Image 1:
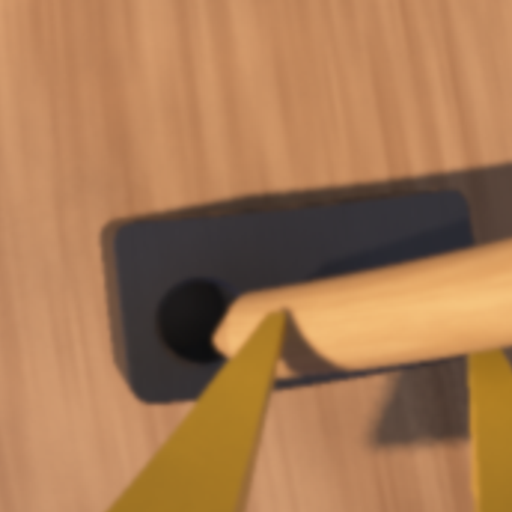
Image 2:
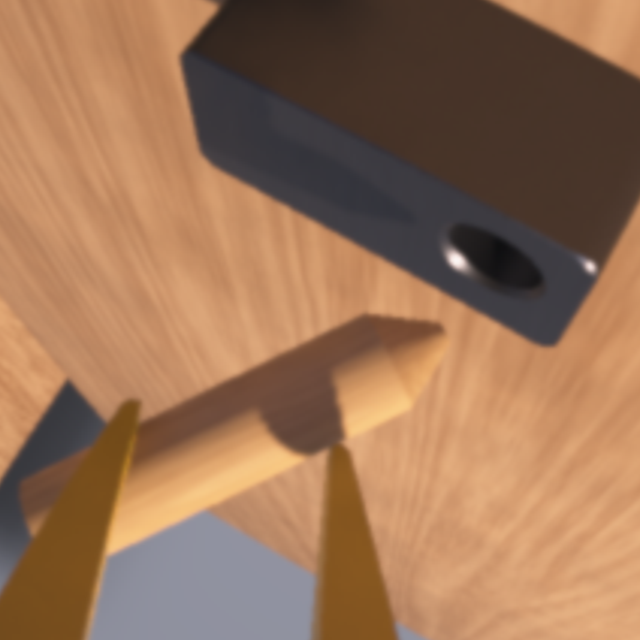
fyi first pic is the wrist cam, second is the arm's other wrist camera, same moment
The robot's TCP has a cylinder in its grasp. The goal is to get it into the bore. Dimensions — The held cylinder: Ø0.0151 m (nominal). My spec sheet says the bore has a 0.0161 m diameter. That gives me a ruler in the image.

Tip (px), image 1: [222, 340]
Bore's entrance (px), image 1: [204, 323]
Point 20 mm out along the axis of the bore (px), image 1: [225, 337]
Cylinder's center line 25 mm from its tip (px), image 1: [334, 325]
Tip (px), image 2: [444, 333]
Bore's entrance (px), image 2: [491, 262]
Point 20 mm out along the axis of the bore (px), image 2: [425, 372]
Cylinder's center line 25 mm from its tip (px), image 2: [286, 409]
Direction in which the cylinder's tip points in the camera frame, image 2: [0.90, -0.44, 0.08]
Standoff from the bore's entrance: 14 mm
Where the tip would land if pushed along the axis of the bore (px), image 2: [490, 257]
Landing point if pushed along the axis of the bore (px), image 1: [207, 330]
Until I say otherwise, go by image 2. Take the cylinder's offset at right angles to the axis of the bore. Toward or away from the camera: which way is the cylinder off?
Toward the camera
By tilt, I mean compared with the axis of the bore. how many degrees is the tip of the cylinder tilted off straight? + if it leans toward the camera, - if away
+12°
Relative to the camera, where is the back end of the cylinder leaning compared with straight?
Away from the camera
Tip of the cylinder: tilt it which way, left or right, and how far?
33° to the left
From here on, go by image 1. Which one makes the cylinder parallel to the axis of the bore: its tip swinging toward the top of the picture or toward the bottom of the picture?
Up
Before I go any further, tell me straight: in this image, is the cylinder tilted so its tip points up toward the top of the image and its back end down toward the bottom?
No
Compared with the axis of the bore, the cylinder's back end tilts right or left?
Right
